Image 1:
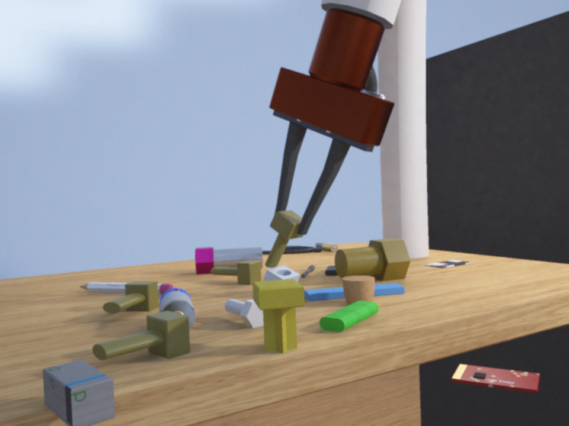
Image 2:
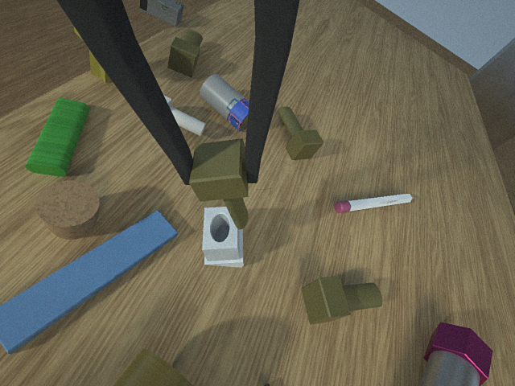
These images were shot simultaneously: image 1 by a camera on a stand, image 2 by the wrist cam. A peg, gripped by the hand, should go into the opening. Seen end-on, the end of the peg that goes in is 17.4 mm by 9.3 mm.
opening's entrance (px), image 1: [283, 272]
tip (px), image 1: [271, 265]
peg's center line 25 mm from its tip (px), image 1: [280, 244]
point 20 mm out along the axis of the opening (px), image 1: [289, 253]
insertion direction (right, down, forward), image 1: [-0.29, 0.92, 0.26]
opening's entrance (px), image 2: [220, 227]
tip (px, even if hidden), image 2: [241, 217]
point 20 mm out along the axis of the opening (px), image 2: [215, 210]
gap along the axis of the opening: 1.8 mm
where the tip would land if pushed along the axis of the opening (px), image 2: [241, 218]
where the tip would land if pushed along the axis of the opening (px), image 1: [270, 266]

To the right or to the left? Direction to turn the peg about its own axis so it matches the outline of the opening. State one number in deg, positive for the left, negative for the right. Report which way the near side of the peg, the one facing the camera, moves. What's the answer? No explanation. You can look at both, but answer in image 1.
-3

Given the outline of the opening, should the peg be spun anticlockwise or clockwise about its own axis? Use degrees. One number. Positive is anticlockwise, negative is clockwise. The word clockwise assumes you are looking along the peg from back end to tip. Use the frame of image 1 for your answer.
3

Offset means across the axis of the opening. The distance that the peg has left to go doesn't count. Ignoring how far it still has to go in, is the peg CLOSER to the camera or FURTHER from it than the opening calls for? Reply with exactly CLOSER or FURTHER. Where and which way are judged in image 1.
FURTHER

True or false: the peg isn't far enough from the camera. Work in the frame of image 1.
False

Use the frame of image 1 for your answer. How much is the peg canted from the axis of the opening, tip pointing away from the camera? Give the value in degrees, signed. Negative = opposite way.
5

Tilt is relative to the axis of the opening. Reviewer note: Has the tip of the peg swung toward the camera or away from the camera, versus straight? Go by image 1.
The tip has swung 5° away from the camera.

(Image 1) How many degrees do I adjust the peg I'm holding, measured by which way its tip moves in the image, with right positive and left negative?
6°

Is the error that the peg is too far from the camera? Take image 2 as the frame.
Yes

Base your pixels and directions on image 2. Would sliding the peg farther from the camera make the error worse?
Yes
